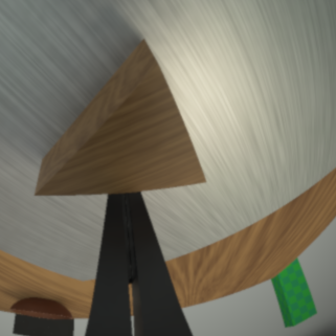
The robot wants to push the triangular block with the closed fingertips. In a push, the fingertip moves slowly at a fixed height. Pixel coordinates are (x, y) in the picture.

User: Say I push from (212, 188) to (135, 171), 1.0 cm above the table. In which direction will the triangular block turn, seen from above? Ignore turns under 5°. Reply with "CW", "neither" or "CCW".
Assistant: neither
